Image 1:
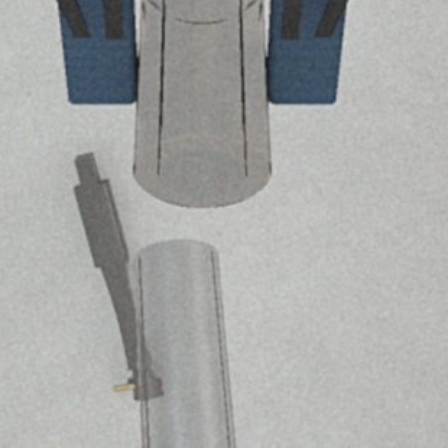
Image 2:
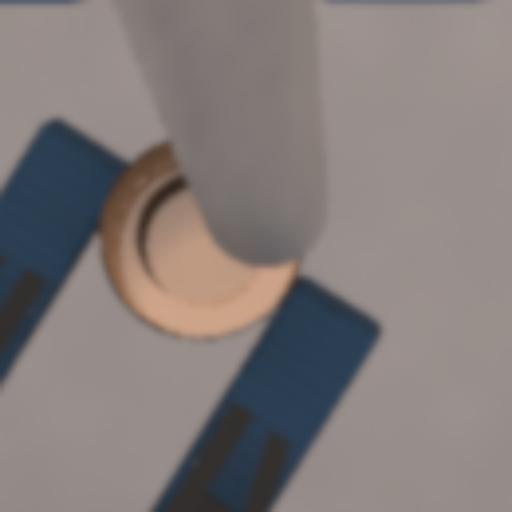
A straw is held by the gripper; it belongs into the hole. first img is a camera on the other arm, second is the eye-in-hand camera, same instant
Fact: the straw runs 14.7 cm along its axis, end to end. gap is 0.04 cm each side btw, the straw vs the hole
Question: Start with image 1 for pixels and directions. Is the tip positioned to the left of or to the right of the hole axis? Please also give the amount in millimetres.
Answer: Left, 3.3 mm
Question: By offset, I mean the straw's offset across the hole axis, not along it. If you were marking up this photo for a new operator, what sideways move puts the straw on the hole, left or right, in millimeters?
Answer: Right, 3.3 mm
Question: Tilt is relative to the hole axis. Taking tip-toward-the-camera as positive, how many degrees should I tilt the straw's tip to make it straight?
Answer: -3 degrees
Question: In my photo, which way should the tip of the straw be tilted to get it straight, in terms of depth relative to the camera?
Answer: Away from the camera
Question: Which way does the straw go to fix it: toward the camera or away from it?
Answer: Toward the camera, 5.0 mm.
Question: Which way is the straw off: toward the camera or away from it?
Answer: Away from the camera, 5.0 mm.
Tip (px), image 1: (175, 257)
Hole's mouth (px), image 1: (202, 174)
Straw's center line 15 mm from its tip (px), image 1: (184, 374)
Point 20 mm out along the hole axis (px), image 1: (202, 321)
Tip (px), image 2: (265, 204)
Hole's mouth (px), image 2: (201, 236)
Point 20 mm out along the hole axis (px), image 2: (198, 228)
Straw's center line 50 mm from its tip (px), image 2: (243, 111)
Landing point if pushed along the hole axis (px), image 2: (264, 208)
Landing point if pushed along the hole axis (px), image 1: (176, 194)
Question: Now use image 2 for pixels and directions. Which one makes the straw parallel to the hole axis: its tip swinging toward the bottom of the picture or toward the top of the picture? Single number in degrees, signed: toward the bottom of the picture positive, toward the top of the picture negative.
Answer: -5
